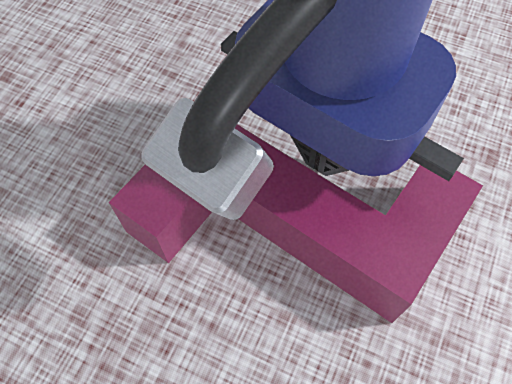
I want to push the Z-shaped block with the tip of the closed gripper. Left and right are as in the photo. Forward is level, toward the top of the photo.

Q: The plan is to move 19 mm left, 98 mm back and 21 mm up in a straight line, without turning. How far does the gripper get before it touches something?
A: About 16 mm
